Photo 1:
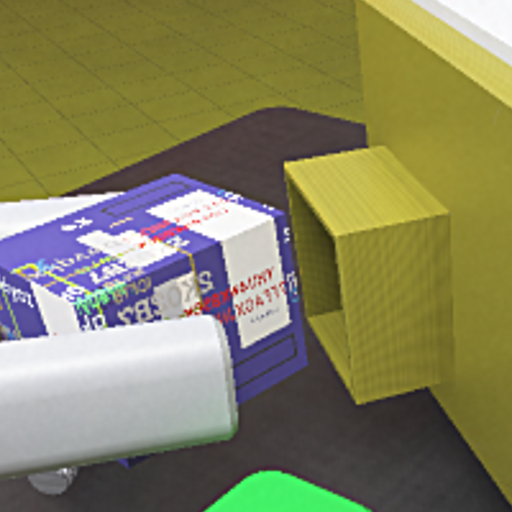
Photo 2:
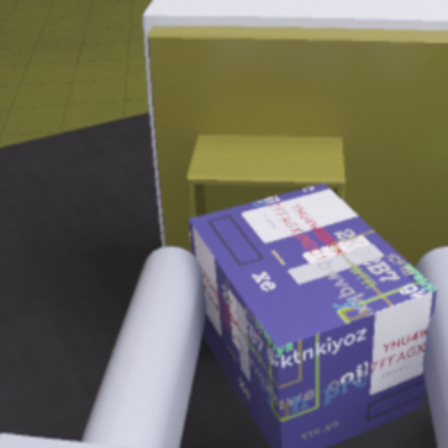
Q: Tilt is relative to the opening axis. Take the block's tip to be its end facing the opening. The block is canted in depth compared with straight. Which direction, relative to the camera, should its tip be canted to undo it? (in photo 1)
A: Toward the camera
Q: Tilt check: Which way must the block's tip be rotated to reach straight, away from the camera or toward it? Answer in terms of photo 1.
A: The tip must be rotated 25° toward the camera.
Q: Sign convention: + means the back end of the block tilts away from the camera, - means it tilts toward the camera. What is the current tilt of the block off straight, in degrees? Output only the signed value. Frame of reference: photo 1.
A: -25
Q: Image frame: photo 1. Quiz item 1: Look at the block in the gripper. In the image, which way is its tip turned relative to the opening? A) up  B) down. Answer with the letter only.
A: A
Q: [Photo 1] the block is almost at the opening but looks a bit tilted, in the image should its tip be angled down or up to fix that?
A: its tip should be angled down.
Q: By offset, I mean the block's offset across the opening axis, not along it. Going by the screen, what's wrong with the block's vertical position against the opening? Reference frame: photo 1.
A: It's high
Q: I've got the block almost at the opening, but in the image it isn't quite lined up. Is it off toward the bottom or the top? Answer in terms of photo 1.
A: top
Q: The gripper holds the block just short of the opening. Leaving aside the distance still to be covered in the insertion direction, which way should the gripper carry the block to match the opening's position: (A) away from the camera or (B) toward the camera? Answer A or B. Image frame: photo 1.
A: A
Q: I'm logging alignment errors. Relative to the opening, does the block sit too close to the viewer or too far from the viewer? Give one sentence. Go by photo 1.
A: It sits too close to the viewer.
